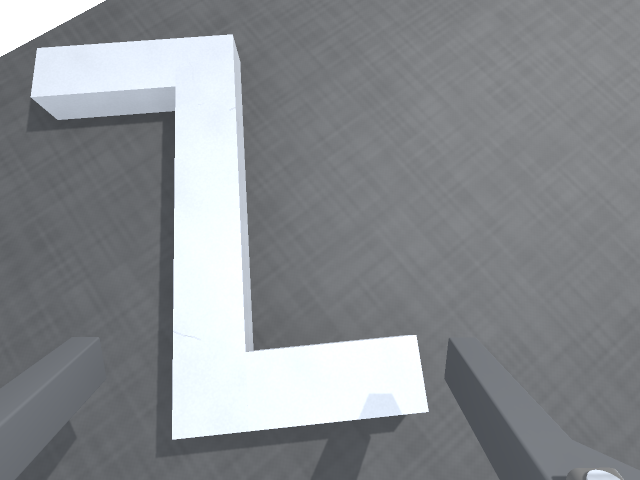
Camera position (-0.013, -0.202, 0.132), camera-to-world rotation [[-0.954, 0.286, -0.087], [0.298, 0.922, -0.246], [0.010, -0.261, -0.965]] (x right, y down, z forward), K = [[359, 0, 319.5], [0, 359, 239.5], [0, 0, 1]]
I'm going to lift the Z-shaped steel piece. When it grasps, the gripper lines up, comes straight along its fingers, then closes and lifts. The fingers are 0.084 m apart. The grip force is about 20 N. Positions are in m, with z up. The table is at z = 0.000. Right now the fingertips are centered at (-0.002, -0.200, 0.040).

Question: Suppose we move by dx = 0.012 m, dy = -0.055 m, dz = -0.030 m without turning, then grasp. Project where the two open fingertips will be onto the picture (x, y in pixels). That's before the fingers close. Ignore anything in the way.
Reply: (93, 211) and (328, 212)

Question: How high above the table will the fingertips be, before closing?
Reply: 0.010 m

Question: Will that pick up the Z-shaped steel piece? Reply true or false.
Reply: true

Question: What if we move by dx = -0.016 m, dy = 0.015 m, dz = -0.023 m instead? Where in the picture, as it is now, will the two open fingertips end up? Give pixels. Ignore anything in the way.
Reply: (208, 386) and (486, 386)
